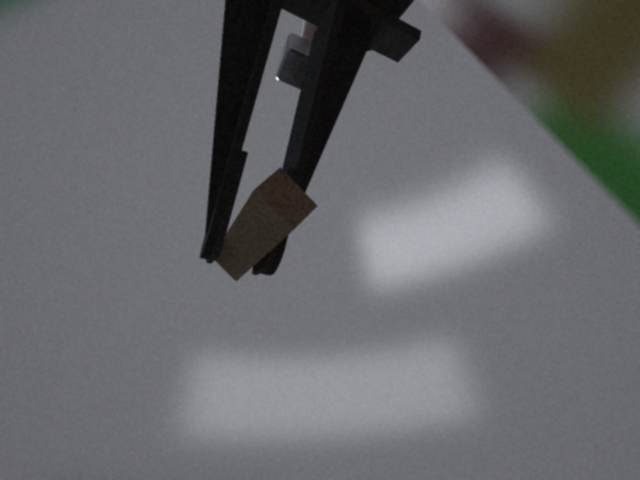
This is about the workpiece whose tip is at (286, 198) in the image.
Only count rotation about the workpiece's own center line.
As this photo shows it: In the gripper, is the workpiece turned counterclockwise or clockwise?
clockwise
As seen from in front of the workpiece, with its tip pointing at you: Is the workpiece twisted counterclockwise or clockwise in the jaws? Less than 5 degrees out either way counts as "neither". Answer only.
clockwise
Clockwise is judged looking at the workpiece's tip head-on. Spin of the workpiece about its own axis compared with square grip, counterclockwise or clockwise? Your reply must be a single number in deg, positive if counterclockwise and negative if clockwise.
-31
